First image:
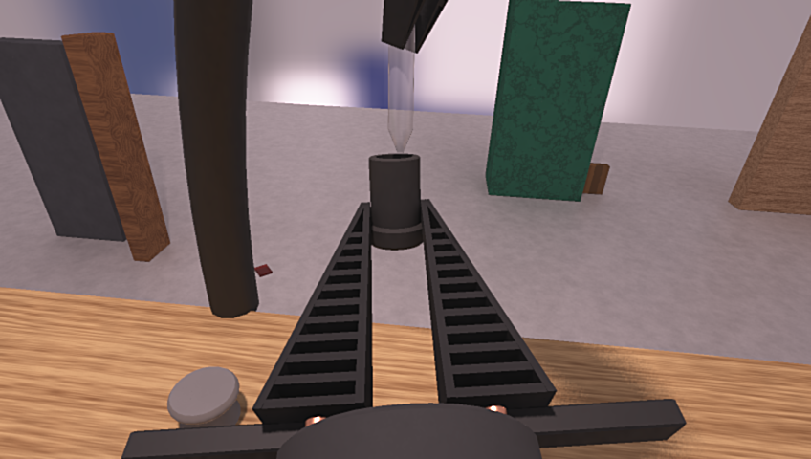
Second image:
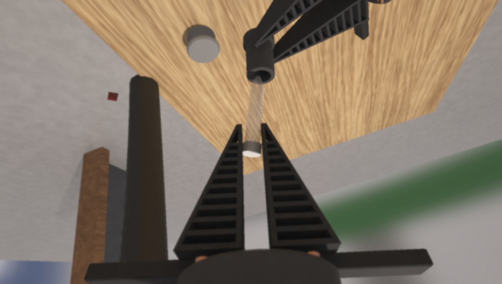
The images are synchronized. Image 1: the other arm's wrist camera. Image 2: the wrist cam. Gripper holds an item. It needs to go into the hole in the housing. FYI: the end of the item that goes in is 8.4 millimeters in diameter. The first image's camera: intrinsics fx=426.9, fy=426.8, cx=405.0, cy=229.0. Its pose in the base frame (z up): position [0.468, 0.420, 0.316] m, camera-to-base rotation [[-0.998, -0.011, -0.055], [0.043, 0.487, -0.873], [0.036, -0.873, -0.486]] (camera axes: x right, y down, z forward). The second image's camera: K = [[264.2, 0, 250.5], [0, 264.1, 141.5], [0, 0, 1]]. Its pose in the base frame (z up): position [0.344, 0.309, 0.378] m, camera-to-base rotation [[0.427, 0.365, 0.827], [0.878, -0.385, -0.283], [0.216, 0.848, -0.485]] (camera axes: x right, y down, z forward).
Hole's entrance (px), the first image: [394, 156]
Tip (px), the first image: [400, 152]
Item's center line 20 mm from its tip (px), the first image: [401, 90]
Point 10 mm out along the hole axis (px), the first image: [393, 125]
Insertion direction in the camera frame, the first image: [0.02, 0.96, 0.29]
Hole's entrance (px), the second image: [260, 76]
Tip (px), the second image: [258, 76]
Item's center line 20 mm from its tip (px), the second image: [255, 106]
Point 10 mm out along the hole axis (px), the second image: [261, 90]
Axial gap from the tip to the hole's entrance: 1.1 mm
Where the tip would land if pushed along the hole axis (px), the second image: [258, 75]
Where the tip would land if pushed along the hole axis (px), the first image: [400, 155]
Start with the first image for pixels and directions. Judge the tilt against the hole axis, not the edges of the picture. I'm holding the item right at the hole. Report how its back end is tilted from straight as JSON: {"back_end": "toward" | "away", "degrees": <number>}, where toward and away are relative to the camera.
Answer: {"back_end": "away", "degrees": 7}
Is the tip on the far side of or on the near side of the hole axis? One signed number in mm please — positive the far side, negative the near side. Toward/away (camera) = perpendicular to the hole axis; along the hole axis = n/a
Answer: 1.1
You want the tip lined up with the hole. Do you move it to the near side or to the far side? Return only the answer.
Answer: Near side
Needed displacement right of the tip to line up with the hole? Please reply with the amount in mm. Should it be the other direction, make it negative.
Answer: -2.0
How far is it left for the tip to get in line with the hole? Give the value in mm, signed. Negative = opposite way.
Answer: 2.0
